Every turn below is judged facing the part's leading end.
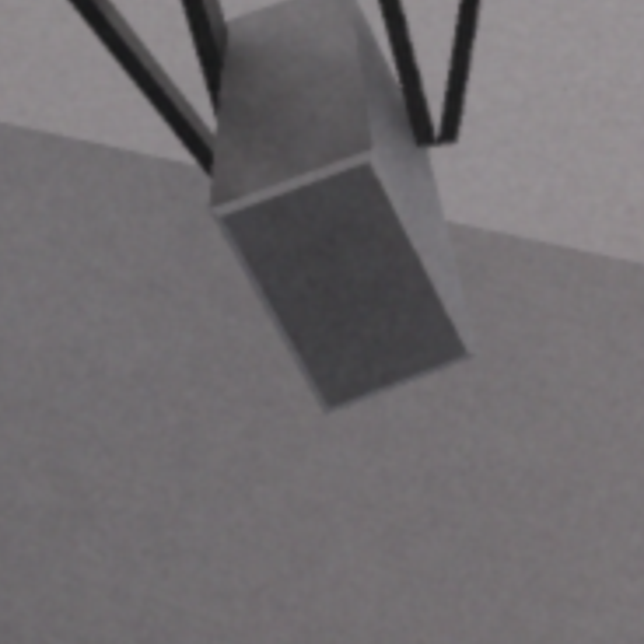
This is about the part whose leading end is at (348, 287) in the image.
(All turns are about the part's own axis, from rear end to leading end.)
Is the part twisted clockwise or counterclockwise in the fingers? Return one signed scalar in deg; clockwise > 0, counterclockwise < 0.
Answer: -11.4
